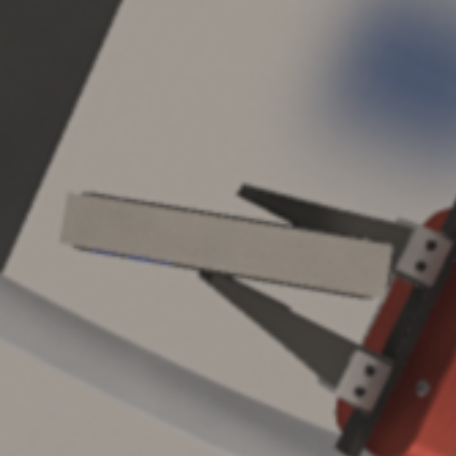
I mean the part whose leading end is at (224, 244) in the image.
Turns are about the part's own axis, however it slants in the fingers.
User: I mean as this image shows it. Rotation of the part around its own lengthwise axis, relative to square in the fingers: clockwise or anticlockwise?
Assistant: anticlockwise
